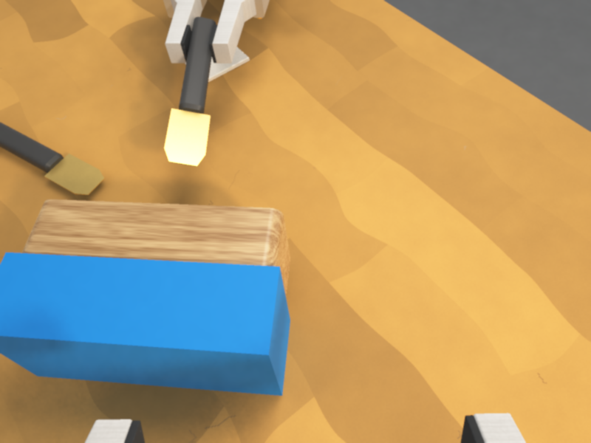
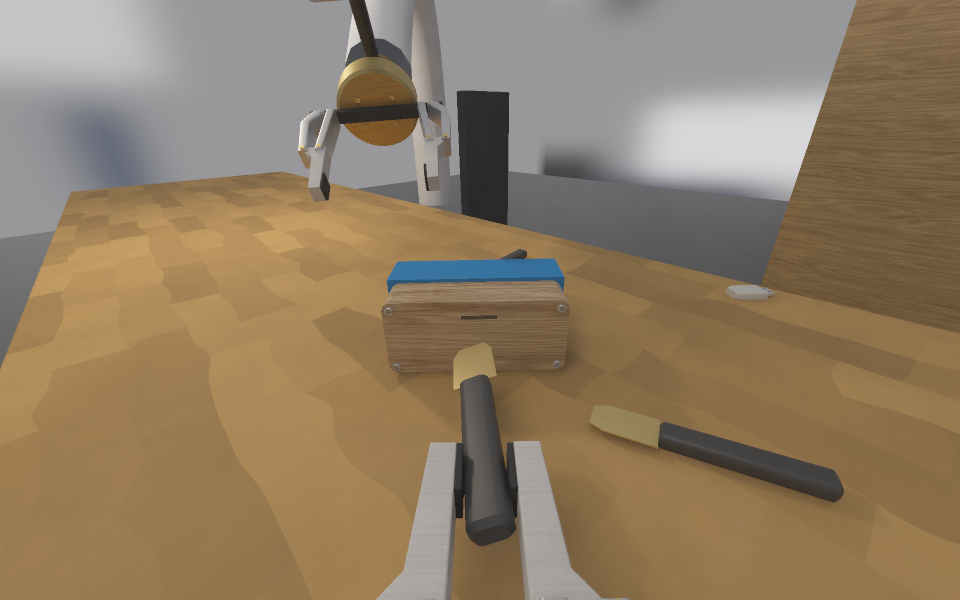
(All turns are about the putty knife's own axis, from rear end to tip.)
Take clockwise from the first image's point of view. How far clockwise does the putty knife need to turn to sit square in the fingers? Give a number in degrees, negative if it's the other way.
-19
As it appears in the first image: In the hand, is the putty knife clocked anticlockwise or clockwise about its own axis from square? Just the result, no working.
clockwise
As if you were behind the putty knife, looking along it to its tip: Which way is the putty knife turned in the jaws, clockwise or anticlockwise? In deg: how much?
19 degrees anticlockwise
